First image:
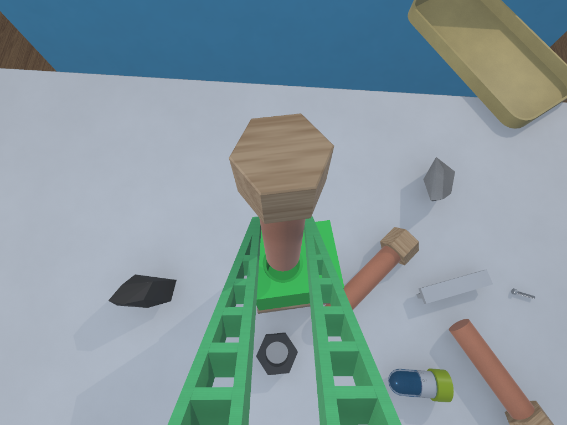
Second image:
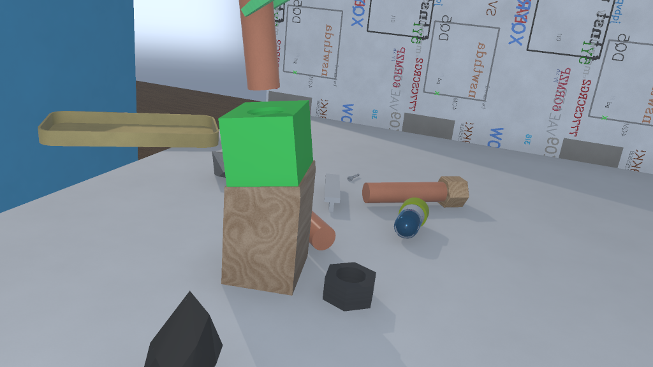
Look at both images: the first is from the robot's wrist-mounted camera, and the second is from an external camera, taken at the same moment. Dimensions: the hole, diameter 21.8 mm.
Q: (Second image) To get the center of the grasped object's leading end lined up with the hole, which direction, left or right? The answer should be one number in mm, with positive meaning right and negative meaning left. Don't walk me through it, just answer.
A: 0.6
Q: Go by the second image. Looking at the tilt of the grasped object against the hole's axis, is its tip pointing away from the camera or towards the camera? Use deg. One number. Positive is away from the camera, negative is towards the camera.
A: 0.1
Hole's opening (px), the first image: (282, 262)
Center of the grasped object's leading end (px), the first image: (282, 254)
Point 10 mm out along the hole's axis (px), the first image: (282, 258)
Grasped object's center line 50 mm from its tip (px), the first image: (282, 222)
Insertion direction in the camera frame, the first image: [0.00, 0.42, 0.91]
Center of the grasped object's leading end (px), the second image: (263, 87)
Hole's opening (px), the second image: (267, 110)
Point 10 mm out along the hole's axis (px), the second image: (265, 94)
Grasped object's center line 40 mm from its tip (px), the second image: (257, 21)
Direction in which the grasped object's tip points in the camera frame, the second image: [0.05, 0.95, 0.32]
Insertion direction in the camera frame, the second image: [0.06, 0.95, 0.32]
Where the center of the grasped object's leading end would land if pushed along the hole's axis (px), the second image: (266, 110)
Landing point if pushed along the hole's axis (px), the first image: (282, 261)
